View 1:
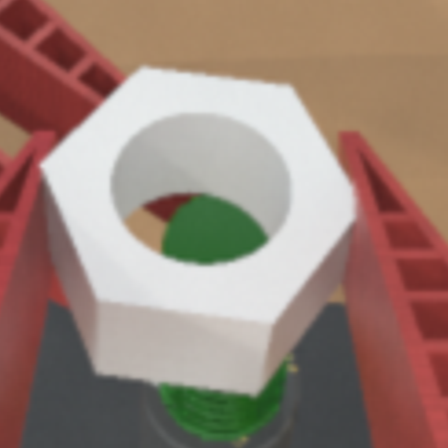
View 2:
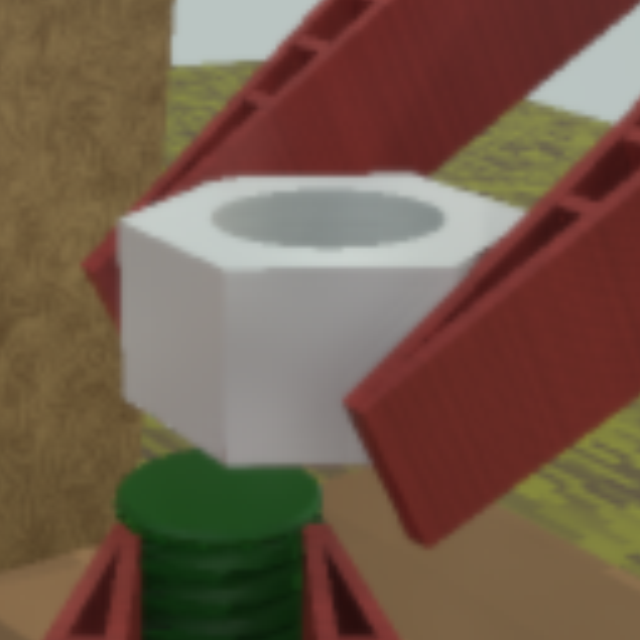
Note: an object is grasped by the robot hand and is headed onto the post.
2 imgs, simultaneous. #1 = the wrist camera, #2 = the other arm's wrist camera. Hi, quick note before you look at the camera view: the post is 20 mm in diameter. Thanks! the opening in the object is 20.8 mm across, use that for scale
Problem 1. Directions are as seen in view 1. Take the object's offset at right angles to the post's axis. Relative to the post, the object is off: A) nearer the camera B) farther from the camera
A
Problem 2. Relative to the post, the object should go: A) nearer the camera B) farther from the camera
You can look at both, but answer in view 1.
B
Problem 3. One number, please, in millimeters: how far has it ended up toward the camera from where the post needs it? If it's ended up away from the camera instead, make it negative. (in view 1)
+8.4 mm
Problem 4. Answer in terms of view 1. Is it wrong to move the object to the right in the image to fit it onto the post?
No
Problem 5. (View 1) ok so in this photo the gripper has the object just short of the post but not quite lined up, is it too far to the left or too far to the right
too far to the left
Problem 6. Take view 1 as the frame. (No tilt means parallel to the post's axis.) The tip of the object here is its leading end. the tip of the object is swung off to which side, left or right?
left
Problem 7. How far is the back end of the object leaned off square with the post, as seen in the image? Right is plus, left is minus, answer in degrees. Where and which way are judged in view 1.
2°
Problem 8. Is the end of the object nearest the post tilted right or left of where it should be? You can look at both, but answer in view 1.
left
